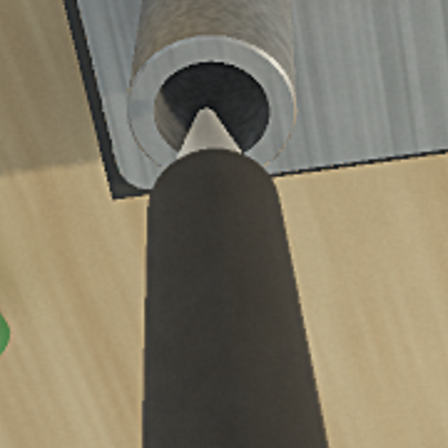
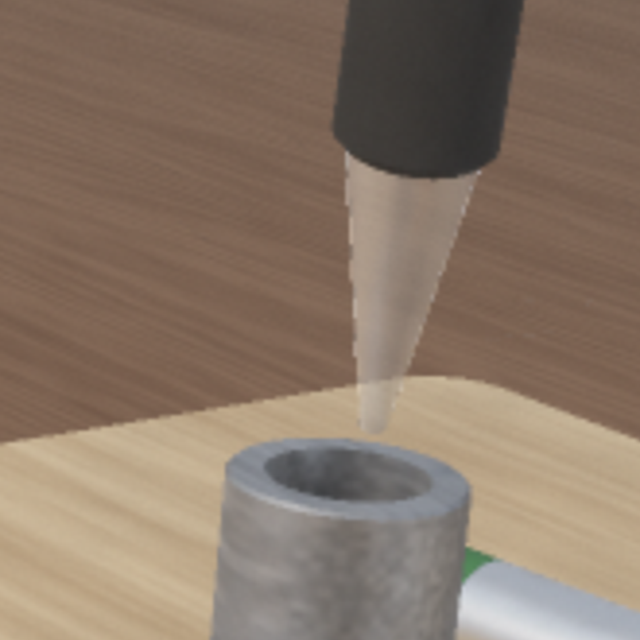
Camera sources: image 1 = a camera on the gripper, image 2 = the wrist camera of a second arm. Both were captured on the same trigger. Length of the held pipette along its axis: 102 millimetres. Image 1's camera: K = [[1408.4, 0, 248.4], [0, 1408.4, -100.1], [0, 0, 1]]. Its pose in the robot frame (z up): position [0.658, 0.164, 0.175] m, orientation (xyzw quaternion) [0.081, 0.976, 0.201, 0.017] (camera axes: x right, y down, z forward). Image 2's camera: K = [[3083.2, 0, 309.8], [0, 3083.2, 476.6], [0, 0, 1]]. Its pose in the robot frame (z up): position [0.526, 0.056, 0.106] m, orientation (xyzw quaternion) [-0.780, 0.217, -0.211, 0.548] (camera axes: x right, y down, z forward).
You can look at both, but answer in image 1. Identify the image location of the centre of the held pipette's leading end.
(205, 117)

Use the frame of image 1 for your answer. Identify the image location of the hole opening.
(211, 112)

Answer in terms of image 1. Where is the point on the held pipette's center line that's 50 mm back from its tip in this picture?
(223, 325)

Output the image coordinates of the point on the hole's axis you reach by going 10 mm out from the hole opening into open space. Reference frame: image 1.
(209, 157)

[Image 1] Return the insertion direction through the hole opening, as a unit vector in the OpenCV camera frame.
[0.00, -0.40, 0.92]

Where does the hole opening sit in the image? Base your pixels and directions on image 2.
(348, 474)

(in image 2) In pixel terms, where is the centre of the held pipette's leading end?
(372, 427)

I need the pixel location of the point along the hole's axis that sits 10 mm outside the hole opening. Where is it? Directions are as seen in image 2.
(360, 362)

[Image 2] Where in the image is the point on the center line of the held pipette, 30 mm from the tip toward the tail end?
(421, 99)

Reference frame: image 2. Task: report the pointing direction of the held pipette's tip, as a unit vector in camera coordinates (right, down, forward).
[-0.12, 0.86, 0.50]

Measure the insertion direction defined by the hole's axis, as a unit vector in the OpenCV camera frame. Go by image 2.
[-0.09, 0.95, 0.31]

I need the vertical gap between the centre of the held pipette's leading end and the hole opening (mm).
5.0 mm

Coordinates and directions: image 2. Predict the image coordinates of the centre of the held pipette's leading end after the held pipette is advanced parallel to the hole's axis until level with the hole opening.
(366, 483)

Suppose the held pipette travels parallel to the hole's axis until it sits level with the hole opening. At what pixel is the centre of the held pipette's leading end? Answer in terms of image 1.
(207, 95)

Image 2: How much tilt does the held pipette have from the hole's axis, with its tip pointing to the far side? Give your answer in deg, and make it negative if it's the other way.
12

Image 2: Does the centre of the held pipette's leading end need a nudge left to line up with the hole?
Yes

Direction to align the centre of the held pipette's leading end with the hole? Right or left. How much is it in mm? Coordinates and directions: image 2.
Left, 1.6 mm

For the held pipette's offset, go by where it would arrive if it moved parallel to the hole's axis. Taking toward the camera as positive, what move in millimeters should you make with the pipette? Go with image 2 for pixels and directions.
-1.9 mm

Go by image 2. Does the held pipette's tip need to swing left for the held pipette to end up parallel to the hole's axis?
No

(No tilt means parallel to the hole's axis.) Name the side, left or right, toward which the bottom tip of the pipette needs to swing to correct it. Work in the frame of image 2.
right

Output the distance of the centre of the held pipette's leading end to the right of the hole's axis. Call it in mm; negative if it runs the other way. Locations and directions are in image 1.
-0.7

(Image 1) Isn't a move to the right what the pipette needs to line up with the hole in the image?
Yes
